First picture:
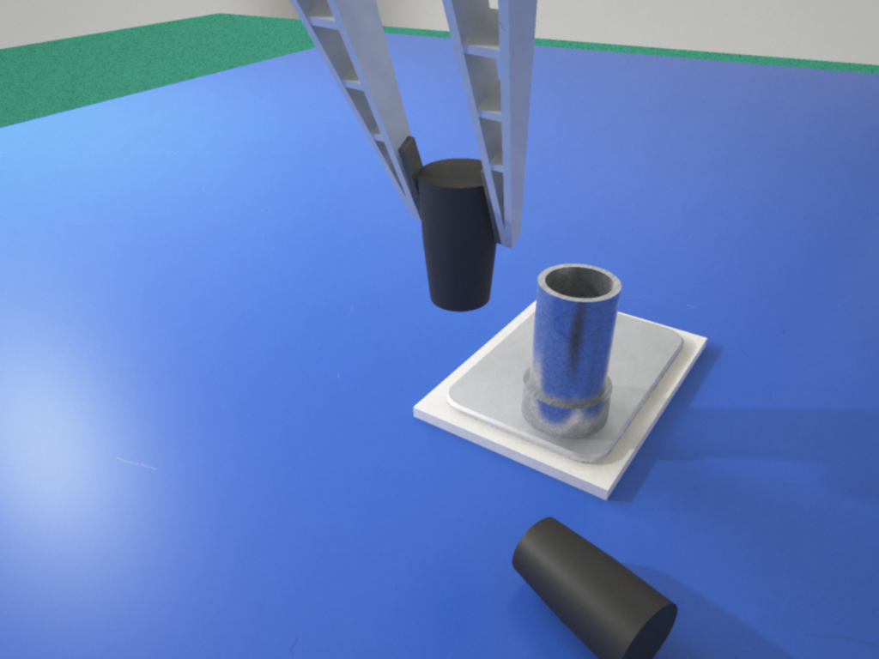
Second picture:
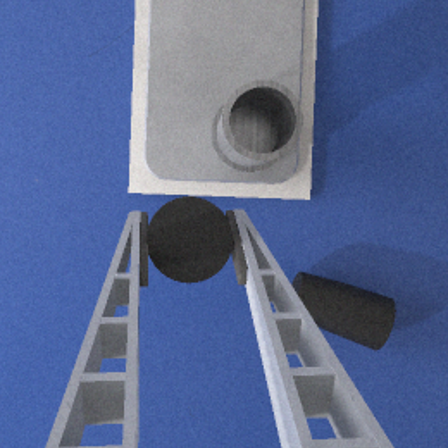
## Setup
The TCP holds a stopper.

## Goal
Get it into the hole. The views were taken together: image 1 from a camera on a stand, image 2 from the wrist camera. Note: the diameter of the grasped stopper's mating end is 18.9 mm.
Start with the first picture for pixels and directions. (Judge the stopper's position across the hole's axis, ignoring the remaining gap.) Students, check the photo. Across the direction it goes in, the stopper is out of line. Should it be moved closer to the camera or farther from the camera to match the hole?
Farther

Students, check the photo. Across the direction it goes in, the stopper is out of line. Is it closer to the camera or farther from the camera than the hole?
Closer

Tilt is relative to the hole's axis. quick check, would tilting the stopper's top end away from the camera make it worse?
no

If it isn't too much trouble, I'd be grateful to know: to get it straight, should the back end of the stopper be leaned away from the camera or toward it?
Away
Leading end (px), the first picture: x=460, y=296
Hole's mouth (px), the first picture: x=579, y=281
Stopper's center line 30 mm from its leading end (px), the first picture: x=459, y=189
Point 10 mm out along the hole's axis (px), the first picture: x=582, y=250
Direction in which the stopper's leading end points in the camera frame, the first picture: [0.02, 0.84, 0.55]
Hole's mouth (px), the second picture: x=262, y=120
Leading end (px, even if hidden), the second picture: x=189, y=226
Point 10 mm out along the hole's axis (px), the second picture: x=267, y=115
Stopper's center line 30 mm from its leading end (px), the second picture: x=189, y=238
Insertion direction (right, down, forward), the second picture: [0.03, -0.01, 1.00]
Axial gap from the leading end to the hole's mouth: 3.6 mm
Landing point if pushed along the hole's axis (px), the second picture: x=189, y=226
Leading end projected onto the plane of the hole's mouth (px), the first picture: x=459, y=307

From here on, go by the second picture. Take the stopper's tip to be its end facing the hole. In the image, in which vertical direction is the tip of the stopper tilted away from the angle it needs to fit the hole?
Up

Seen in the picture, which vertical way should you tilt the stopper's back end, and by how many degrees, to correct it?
Up, 2°
